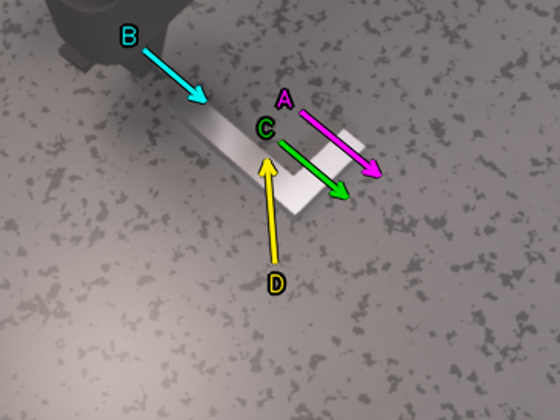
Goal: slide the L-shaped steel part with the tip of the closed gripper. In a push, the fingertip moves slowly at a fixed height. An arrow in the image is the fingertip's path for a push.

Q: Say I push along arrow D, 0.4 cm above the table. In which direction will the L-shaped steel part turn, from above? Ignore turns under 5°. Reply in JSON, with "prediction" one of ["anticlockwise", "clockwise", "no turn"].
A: {"prediction": "anticlockwise"}
